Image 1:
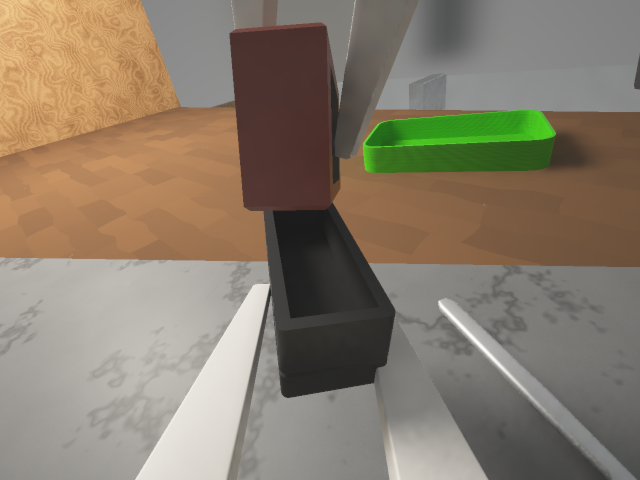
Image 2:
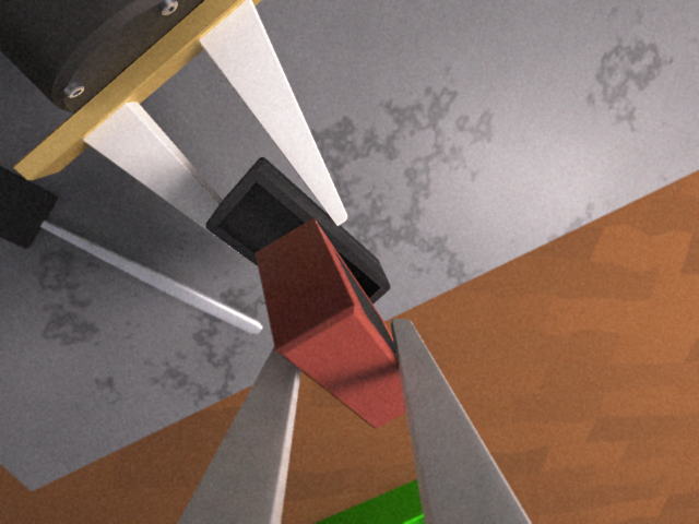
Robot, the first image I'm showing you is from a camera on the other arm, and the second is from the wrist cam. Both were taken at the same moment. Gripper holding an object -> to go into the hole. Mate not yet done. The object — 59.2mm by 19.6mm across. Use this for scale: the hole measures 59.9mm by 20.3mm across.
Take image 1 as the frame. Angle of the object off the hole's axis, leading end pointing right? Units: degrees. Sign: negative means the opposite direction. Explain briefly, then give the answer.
Leading end at (305, 198)
30 mm back along its center line: (301, 95)
If it were straight, that would be at (304, 93)
The difference has a component of 3.5 px left
At about 3.58 px/mm, that's 3.5 / 3.58 = 1.0 mm
Its tail end leans asin(1.0 / 30) = 2° that way, so its leading end points right
=> 2
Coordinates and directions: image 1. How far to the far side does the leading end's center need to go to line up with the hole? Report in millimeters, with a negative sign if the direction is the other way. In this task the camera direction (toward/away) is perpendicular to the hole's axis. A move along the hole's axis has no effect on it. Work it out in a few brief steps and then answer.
Image 1: leading end at (305, 198), hole at (312, 244)
Image 2: leading end at (329, 290), hole at (305, 259)
Let g be the gap along the axis, d the offset away from image 1's camera, and s the offset to the right in image 1
s ≈ -2.0 mm
In image 1 it looks 14.4 mm out along the axis: 0.86 g + 0.51 d + 0.01 s = 14.4
In image 2 it looks 7.8 mm across the axis (right is positive): 0.61 d - 0.8 s = 7.8
Solving: g = 10.7 mm, d = 10.2 mm
=> -10.2
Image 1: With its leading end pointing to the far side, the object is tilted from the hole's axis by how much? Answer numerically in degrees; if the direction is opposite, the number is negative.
-17
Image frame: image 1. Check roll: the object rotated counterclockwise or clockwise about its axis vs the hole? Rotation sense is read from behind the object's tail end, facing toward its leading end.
Clockwise
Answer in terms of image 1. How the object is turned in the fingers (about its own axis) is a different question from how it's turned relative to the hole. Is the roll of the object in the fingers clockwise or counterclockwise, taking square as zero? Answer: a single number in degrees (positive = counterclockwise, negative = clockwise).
24
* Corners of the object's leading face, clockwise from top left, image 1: (250, 211), (294, 192), (337, 191), (326, 209)
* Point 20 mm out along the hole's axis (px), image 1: (312, 181)
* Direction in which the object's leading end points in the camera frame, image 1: [0.03, 0.98, 0.22]
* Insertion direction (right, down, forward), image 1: [-0.01, 0.87, 0.50]
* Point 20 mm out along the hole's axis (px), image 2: (306, 287)
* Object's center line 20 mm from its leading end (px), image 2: (347, 334)
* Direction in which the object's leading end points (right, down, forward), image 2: [-0.32, -0.61, 0.73]
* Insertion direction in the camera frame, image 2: [-0.13, -0.44, 0.89]
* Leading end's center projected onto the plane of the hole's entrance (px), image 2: (327, 275)
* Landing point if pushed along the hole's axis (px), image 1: (306, 228)
